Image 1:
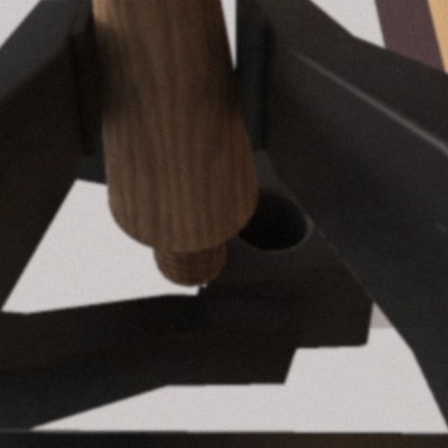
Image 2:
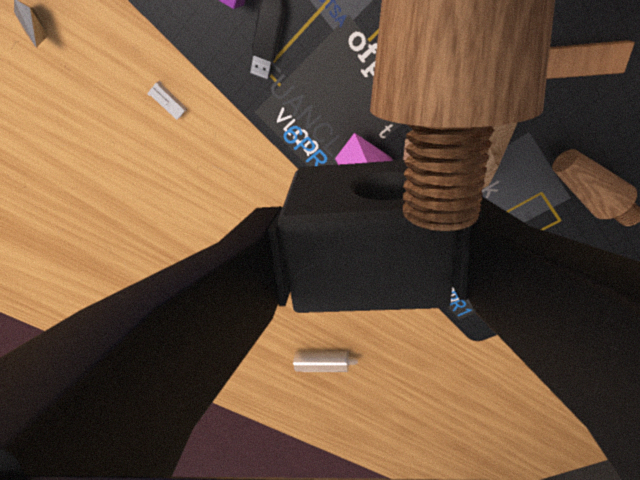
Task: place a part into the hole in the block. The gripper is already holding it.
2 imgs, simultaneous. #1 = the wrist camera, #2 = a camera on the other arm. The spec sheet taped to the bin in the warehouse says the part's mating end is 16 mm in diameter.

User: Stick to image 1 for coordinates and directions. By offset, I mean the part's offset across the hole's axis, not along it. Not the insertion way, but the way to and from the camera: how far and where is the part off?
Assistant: 10.9 mm too close to the camera

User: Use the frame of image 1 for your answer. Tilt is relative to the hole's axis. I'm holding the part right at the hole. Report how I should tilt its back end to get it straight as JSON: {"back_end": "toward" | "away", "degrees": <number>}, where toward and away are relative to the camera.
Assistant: {"back_end": "away", "degrees": 2}

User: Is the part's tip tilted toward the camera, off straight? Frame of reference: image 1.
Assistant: No.

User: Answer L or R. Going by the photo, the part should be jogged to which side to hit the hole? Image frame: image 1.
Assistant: R

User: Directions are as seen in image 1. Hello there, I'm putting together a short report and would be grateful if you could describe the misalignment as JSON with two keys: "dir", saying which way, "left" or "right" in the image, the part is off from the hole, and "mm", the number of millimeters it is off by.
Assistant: {"dir": "left", "mm": 18.2}

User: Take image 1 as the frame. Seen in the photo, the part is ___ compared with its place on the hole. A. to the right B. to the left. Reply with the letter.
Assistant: B
